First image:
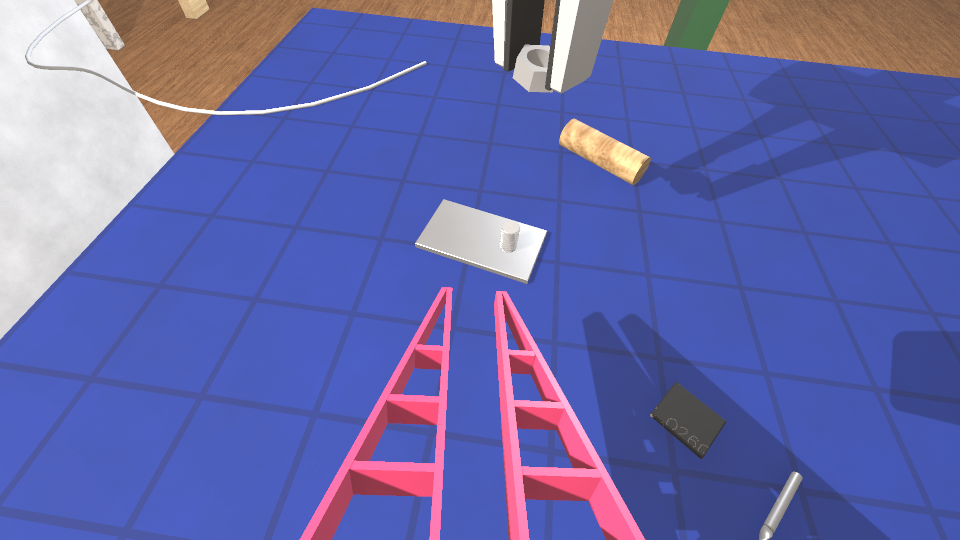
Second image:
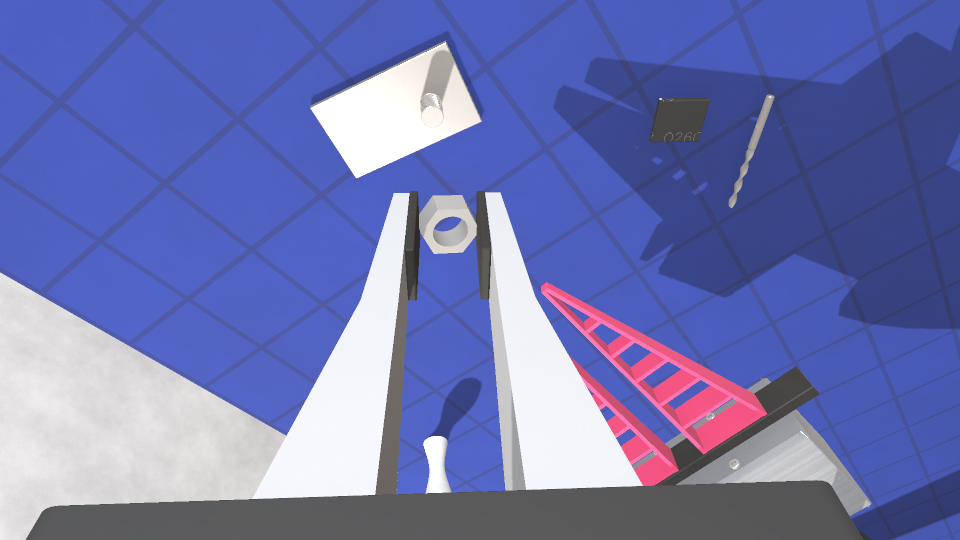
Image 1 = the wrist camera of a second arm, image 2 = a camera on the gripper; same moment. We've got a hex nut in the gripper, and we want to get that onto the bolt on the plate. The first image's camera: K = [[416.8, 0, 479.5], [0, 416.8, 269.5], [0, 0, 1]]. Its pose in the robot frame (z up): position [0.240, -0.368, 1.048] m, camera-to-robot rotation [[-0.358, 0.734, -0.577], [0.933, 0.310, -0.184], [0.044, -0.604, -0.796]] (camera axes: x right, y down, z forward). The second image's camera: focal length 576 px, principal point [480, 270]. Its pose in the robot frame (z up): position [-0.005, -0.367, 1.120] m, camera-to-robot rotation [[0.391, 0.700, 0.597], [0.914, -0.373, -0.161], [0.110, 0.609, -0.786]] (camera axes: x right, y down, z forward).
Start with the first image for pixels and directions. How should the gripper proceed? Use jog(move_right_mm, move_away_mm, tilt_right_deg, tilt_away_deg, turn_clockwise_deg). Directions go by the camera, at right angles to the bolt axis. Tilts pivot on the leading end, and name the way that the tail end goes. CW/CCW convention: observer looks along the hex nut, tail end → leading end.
jog(-1.0, -0.7, -6, 5, 0)
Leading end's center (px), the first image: [535, 79]
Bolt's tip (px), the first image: [510, 226]
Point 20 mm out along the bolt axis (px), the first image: [515, 199]
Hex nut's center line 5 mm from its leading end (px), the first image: [539, 66]
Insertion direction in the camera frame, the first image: [-0.04, 0.60, 0.80]
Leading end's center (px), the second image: [445, 216]
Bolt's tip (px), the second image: [432, 117]
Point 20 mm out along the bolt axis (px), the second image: [434, 137]
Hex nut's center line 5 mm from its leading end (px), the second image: [448, 225]
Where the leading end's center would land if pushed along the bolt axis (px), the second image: [433, 114]
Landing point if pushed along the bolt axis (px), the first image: [513, 226]
